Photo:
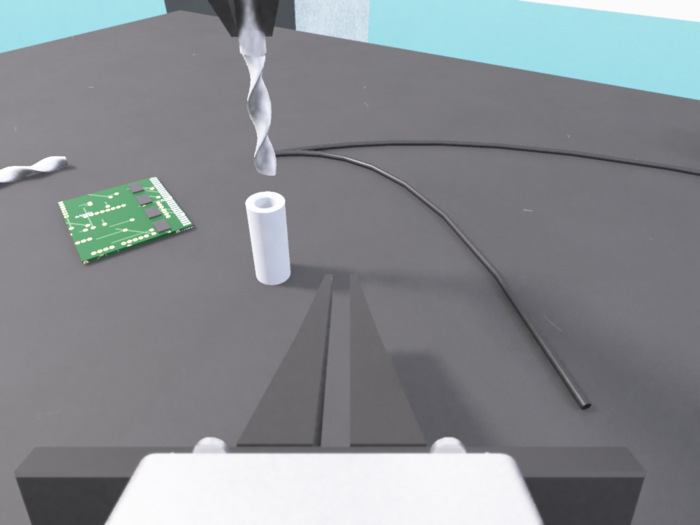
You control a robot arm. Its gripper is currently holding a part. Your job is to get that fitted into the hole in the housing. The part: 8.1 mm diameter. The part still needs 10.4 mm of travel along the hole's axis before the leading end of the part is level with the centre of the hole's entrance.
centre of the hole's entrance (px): [265, 201]
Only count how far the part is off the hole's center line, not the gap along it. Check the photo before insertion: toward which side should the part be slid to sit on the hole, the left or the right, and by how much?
The left, 1.6 mm
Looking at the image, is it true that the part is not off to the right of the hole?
No
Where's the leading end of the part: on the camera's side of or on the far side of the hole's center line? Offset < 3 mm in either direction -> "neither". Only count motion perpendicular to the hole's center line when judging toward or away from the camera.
far side
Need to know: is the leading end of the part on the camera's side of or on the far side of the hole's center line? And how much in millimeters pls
4.0 mm to the far side
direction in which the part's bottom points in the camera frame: [-0.02, 0.76, 0.64]
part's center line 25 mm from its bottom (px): [259, 106]
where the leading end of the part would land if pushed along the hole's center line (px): [268, 196]
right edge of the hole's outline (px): [276, 200]
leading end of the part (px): [266, 172]
